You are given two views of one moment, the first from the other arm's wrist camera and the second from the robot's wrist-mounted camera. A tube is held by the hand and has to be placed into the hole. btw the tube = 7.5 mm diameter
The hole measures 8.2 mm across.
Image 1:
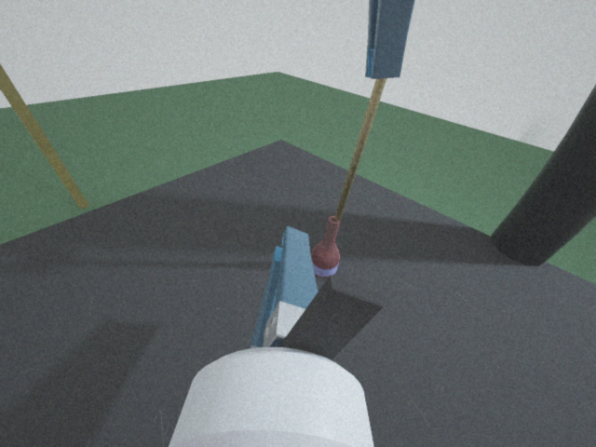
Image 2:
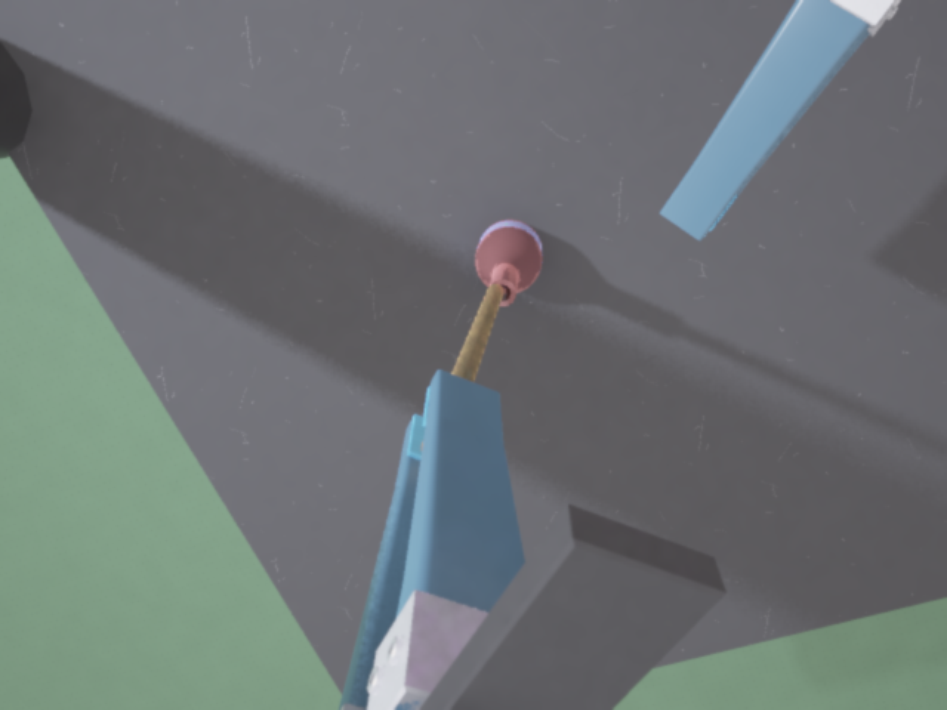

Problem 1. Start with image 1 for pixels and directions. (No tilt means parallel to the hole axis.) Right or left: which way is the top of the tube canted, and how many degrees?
Right, 2 degrees

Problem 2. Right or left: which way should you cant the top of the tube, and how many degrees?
Left, 2 degrees

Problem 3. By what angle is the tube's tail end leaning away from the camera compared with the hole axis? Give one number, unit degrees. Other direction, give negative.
0

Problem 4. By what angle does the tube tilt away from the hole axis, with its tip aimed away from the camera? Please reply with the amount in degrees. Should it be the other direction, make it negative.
0

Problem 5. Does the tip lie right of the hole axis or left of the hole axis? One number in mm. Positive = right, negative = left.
3

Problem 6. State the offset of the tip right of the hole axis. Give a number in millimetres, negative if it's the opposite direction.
3

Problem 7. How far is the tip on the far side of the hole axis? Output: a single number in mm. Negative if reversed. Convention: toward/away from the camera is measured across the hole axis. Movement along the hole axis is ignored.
1
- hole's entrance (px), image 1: [334, 219]
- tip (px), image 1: [337, 218]
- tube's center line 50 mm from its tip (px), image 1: [349, 179]
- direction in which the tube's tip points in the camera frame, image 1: [-0.12, 0.73, 0.67]
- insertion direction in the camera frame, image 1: [-0.08, 0.74, 0.67]
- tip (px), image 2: [495, 291]
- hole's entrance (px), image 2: [502, 293]
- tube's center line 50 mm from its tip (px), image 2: [483, 323]
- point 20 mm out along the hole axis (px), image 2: [499, 305]
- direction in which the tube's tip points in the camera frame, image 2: [0.12, -0.34, 0.93]
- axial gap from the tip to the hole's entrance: 3 mm
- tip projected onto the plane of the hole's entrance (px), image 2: [495, 290]
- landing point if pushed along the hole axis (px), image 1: [337, 219]

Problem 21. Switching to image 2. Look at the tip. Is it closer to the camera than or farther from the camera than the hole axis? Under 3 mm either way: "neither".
neither

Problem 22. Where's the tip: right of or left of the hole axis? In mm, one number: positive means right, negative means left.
-3

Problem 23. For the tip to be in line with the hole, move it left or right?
right
